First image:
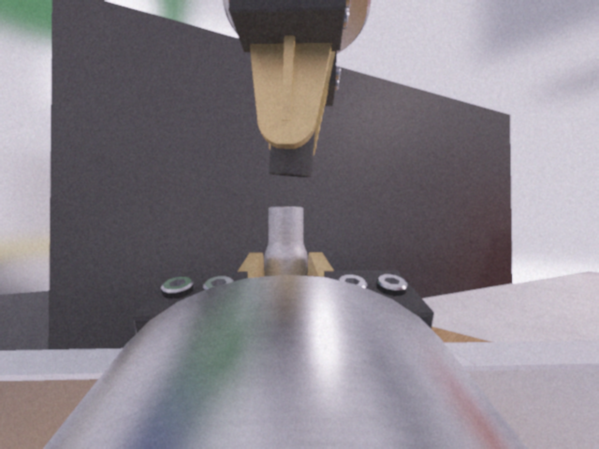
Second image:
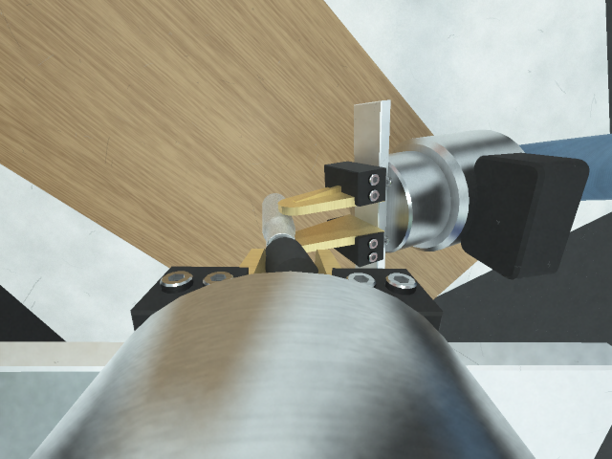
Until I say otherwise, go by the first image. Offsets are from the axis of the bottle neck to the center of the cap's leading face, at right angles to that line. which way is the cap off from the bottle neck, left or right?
right
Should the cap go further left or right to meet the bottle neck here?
left
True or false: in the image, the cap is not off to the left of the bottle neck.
True
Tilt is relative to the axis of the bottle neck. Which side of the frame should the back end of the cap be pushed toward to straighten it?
Left
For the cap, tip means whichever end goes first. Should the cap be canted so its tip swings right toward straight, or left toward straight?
Right
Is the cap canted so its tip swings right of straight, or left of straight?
Left
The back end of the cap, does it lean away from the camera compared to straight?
No
